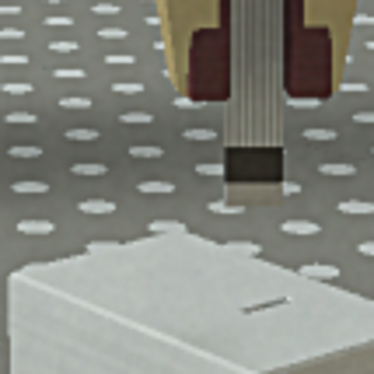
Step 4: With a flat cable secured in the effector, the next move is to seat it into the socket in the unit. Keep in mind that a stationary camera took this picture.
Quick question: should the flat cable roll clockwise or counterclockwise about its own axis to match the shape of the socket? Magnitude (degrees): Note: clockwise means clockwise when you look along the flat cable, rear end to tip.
Hard to tell from this view: probably between 25° counterclockwise and 53° counterclockwise. A closer look or another angle would help.

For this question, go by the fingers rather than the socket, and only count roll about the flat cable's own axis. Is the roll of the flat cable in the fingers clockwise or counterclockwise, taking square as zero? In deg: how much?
Hard to tell from this view: somewhere between 24° clockwise and 4° counterclockwise. A closer look or another angle would help.
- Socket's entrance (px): (266, 305)
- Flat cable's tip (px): (253, 206)
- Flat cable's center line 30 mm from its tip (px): (253, 25)
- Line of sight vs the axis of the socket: 70°
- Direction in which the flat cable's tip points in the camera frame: [0.03, 0.99, 0.13]
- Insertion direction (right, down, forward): [0.03, 0.99, 0.13]
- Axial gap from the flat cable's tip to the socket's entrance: 16.2 mm
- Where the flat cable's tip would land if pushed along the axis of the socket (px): (253, 303)
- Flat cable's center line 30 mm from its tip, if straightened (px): (253, 25)
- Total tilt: 0°
